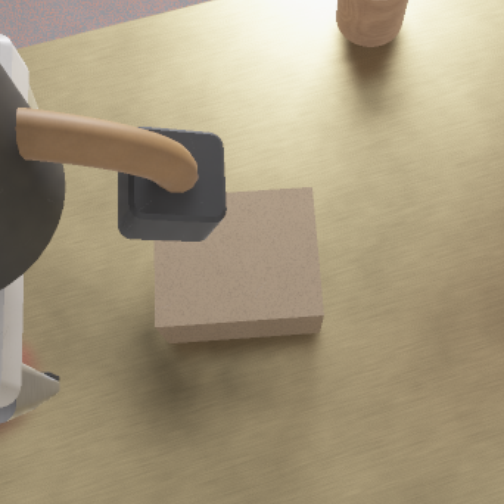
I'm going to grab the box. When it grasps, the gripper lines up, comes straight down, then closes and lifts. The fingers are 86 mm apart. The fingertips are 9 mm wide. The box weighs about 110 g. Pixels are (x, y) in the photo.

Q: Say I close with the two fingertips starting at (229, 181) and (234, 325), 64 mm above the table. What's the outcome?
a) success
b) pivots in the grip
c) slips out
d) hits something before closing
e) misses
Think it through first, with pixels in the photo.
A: Way in: clear.
Between the pads: nothing. They close 7 mm short of it.
Answer: e
